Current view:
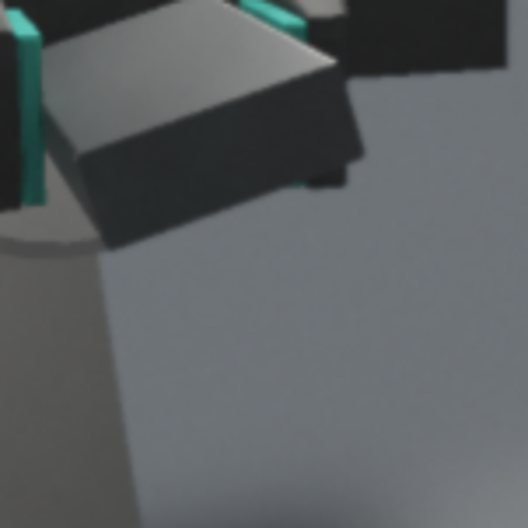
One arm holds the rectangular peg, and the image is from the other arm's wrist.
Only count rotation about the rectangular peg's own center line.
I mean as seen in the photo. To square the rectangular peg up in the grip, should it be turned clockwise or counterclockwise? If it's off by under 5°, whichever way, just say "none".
Clockwise
